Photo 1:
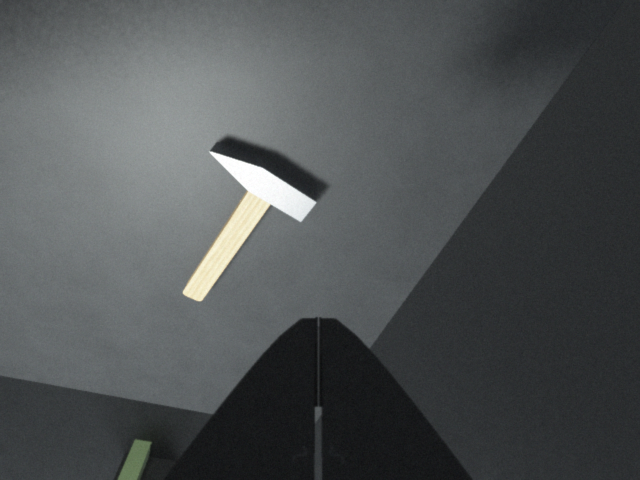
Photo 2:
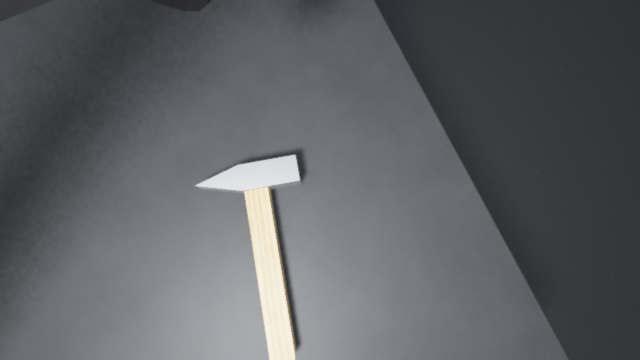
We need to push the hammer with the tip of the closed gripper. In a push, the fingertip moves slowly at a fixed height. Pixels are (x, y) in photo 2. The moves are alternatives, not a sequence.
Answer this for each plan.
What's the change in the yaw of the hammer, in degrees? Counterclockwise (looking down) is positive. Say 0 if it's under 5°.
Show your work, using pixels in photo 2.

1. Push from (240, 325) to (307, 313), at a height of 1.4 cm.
Center of mass: (259, 185)
Looking along the push, its line passes 12.1 cm right of the center of mass.
Pushing on the right turns it counterclockwise.
Answer: 20

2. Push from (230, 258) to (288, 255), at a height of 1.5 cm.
Center of mass: (259, 185)
Looking along the push, its line passes 6.6 cm right of the center of mass.
Pushing on the right turns it counterclockwise.
Answer: 27

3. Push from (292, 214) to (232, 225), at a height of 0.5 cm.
Center of mass: (259, 185)
Looking along the push, its line passes 3.1 cm left of the center of mass.
Pushing on the left turns it clockwise.
Answer: -50

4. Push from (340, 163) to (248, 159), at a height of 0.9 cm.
Center of mass: (259, 185)
Looking along the push, its line passes 2.5 cm right of the center of mass.
Pushing on the right turns it counterclockwise.
Answer: 41

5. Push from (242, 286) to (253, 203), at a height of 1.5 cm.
Center of mass: (259, 185)
Looking along the push, its line passes 0.3 cm left of the center of mass.
The fingertip meets that side 74° from head-on, so it slides along it, and the force ends up right of the center of mass.
That turns it counterclockwise.
Answer: 21
